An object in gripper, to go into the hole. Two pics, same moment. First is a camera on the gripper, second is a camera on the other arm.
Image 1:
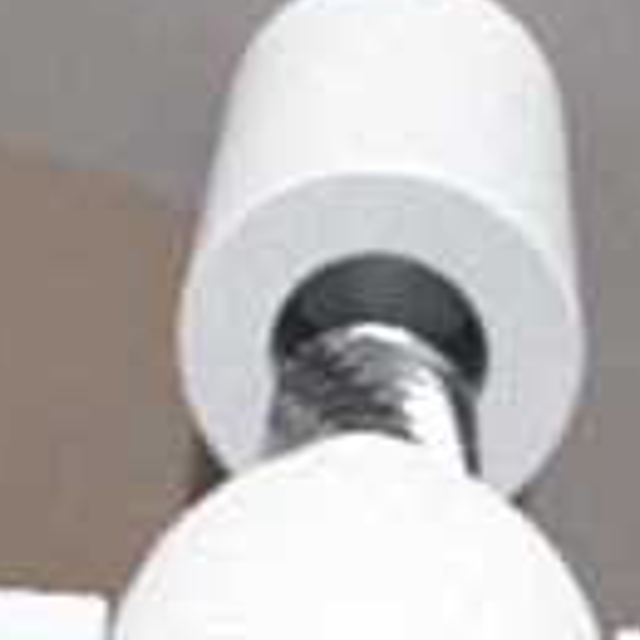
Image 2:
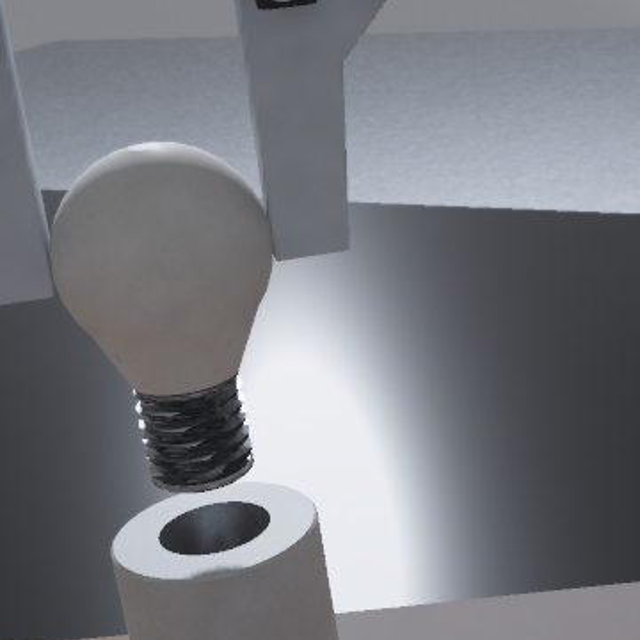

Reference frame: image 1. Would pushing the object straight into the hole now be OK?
Yes. It's lined up and straight, so slide it straight in.
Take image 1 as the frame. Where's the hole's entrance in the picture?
(378, 355)
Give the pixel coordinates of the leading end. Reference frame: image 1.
(373, 420)
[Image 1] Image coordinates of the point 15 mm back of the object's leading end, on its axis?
(365, 553)
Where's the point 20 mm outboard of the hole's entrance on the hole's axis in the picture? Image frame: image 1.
(367, 520)
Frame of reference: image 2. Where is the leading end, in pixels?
(203, 471)
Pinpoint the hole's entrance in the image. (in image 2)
(214, 527)
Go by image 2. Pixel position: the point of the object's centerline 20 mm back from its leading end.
(177, 330)
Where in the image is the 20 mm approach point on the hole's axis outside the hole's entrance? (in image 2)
(188, 390)
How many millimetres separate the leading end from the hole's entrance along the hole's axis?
8 mm
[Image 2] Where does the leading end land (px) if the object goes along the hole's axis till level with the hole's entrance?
(214, 527)
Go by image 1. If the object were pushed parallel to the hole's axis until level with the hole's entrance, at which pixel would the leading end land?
(377, 356)
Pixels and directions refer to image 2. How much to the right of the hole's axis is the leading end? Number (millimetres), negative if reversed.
0
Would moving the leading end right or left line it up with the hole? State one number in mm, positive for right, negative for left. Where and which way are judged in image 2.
0
